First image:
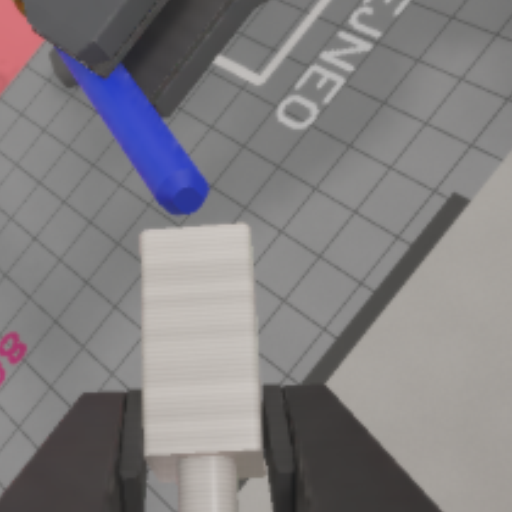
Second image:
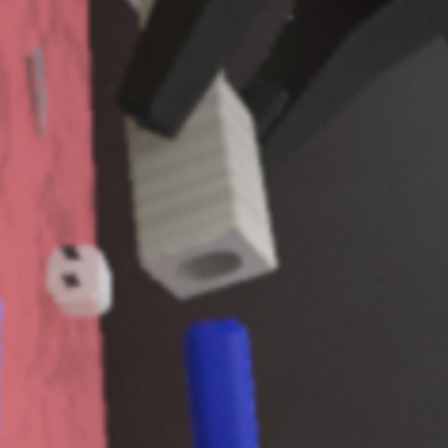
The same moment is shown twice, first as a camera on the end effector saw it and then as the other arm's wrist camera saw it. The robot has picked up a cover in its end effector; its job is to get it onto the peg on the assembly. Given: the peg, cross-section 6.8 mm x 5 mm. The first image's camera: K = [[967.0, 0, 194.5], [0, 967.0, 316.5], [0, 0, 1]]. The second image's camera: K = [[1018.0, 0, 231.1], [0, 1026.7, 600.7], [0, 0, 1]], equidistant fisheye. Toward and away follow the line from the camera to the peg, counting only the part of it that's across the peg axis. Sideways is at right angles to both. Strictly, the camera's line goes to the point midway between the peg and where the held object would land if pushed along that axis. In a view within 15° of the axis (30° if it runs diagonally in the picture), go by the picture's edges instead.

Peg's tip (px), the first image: (188, 200)
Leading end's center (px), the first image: (199, 252)
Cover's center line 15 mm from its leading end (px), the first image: (205, 401)
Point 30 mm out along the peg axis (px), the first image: (350, 434)
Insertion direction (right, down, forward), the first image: [-0.45, -0.71, 0.54]
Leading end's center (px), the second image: (209, 266)
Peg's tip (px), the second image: (213, 321)
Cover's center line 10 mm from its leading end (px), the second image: (199, 190)
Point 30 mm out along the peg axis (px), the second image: (186, 42)
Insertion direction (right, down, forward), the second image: [0.09, 0.94, 0.32]
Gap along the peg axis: 5.8 mm
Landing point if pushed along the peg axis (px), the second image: (214, 320)
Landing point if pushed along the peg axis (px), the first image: (173, 212)

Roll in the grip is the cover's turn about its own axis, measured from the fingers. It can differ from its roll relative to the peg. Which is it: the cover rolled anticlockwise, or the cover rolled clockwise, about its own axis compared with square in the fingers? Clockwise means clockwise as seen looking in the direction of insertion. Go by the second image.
Anticlockwise

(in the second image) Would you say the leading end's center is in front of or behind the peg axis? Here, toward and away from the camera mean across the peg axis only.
Behind

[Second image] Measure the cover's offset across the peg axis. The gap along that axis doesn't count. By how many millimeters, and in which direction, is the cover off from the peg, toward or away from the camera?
1.9 mm away from the camera

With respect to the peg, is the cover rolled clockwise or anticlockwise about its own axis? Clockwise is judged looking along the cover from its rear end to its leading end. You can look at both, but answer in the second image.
Clockwise

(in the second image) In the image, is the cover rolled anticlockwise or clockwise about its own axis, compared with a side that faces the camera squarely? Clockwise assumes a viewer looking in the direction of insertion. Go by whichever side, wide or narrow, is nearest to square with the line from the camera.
Clockwise

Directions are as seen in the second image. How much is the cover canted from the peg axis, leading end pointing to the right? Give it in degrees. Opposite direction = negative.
2

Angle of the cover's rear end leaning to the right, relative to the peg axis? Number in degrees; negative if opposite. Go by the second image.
-2

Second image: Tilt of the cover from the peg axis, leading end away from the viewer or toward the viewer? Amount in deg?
30° toward
